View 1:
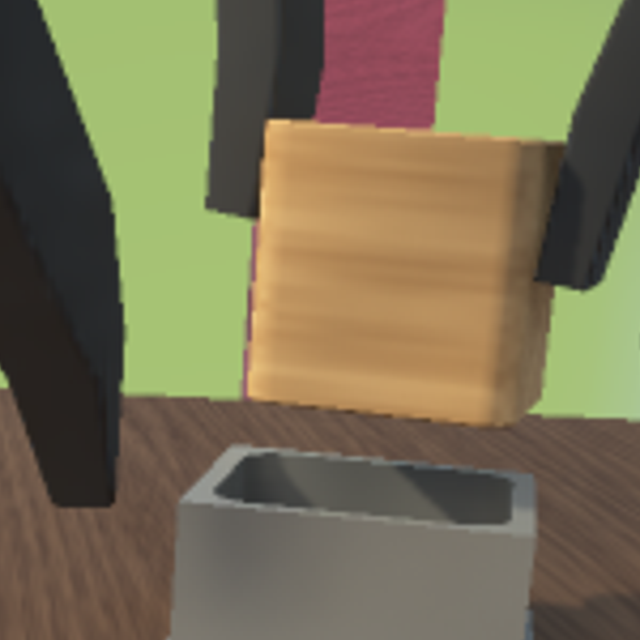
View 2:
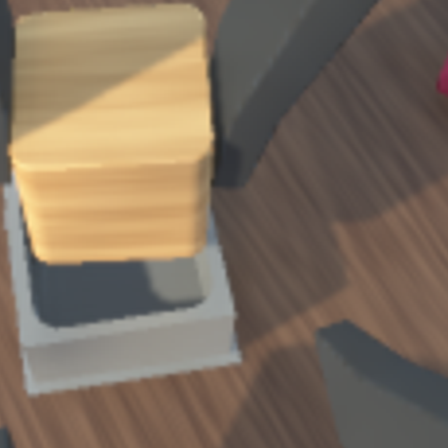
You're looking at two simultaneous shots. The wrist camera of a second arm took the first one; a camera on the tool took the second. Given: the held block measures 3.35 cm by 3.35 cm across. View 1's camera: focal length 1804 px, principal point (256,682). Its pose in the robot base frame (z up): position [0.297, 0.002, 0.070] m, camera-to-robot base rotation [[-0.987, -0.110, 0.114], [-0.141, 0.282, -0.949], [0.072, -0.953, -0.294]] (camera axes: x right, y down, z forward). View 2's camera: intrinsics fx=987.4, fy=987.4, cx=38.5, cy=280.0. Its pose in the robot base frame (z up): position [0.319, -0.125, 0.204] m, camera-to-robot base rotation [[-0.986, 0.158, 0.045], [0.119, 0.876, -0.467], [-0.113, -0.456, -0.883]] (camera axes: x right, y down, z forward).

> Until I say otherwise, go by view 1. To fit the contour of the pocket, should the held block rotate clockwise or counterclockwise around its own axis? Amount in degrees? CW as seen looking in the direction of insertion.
Counterclockwise, 7.6 degrees

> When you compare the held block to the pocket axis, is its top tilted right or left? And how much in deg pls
0.0 degrees

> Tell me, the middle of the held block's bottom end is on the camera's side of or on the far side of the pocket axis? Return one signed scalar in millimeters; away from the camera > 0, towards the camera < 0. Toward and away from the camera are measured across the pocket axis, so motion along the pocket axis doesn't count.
5

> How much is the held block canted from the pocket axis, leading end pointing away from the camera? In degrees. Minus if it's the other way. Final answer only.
0.0

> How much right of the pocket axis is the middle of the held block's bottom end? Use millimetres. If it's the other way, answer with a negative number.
3

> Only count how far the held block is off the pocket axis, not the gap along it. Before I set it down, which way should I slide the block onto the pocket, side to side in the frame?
Left

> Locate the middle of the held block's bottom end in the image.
(399,399)

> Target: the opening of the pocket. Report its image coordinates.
(369,486)

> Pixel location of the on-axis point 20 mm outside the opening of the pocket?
(384,327)

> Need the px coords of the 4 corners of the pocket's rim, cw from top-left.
(249,450), (513,475), (511,529), (205,498)

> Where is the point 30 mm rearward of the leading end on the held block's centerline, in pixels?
(422,157)

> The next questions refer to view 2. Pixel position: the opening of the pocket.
(112,239)

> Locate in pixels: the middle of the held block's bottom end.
(117,187)

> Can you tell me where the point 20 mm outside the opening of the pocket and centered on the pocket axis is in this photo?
(107,186)

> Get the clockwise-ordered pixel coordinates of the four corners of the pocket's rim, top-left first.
(15,180), (183,152), (218,303), (35,332)

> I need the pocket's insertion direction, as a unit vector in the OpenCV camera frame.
[0.11, 0.46, 0.88]

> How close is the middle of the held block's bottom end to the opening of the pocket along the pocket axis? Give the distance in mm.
11 mm

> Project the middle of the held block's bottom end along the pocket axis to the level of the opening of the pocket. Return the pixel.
(119,214)

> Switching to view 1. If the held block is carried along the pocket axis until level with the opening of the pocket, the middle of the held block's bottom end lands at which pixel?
(391,480)
